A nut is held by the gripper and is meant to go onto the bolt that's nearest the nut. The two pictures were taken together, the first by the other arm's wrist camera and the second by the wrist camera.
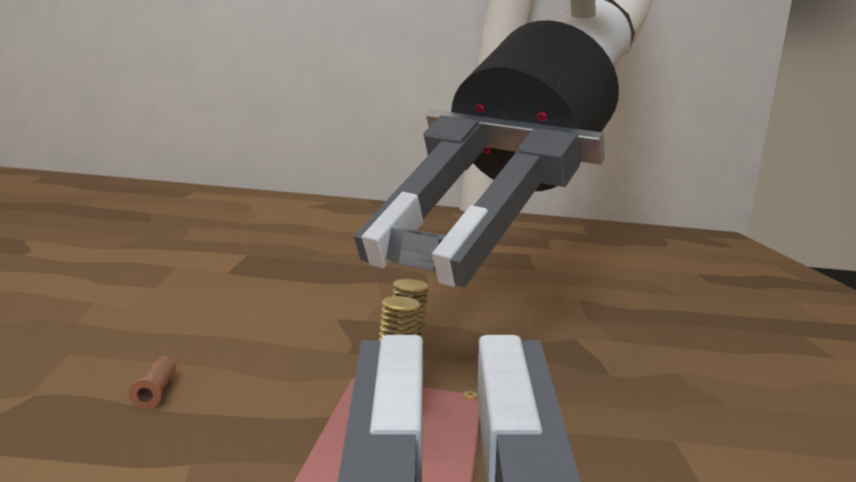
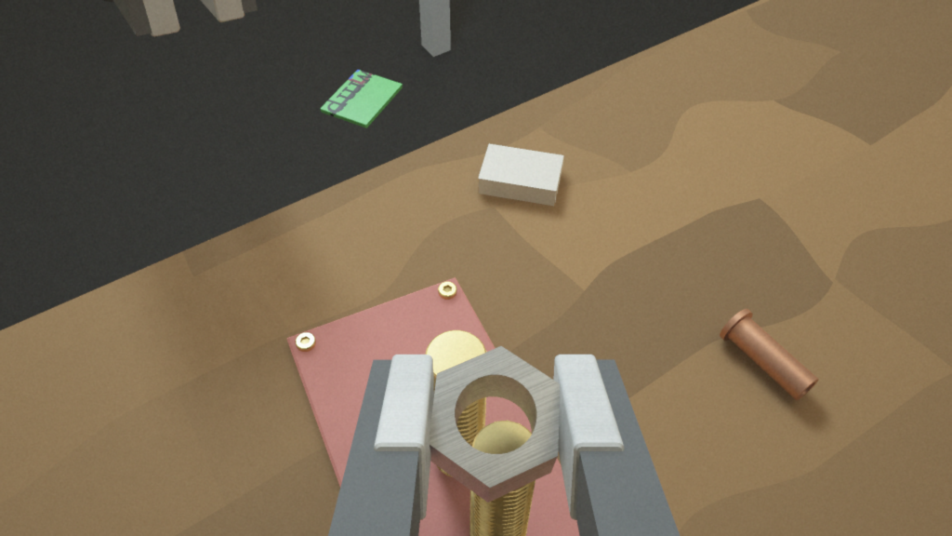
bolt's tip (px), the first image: [411, 283]
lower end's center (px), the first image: [419, 265]
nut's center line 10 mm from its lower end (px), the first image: [422, 242]
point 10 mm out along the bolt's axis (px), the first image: [413, 261]
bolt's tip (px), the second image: [505, 450]
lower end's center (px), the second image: [493, 433]
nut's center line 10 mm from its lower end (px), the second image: [495, 418]
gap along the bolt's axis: 9 mm
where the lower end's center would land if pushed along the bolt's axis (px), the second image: [492, 451]
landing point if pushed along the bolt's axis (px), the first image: [417, 285]

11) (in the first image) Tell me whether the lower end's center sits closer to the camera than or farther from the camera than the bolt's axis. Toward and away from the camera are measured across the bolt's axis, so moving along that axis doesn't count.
closer

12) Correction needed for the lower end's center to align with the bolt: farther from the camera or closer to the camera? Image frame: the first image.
farther

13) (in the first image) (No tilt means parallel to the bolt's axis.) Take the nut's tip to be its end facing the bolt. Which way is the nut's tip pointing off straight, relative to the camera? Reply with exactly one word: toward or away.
toward

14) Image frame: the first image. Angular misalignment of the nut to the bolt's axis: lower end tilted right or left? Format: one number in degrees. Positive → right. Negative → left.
-4

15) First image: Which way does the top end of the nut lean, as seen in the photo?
Right
